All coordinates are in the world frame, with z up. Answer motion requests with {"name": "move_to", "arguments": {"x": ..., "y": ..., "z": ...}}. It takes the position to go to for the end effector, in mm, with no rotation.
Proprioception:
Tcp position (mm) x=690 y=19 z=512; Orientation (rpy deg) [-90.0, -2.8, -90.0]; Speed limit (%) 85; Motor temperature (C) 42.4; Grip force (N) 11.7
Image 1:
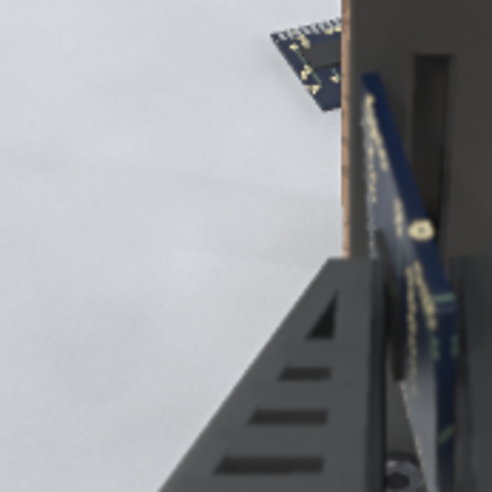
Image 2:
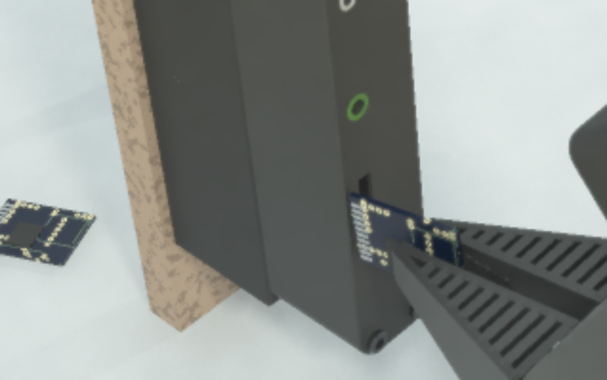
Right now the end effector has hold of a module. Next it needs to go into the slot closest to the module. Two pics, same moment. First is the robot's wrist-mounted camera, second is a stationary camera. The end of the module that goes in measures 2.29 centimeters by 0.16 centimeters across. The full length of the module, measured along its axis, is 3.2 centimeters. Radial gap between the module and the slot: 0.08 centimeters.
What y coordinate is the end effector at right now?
19
